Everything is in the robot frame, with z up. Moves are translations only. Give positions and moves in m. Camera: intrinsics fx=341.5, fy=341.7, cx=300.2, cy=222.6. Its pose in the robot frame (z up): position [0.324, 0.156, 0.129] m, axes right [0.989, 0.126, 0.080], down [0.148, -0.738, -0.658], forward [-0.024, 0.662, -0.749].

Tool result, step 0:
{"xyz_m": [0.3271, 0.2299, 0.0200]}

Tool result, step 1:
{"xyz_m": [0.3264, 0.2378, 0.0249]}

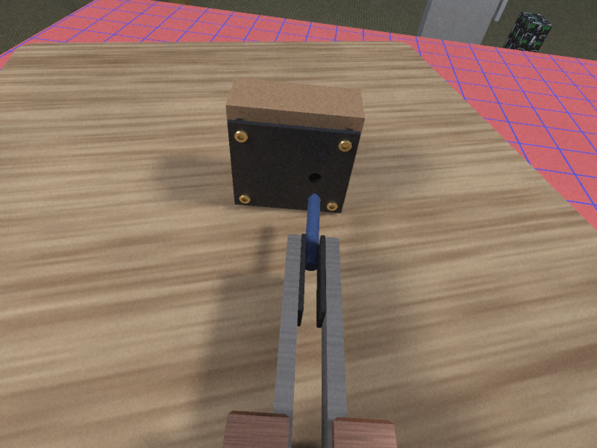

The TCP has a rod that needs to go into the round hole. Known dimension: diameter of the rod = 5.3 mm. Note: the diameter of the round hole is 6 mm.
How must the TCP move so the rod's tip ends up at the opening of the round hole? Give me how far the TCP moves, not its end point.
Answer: [-0.0009, 0.0105, 0.0002]

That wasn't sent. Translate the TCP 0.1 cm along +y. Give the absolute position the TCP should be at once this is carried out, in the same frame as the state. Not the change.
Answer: [0.3264, 0.2388, 0.0249]
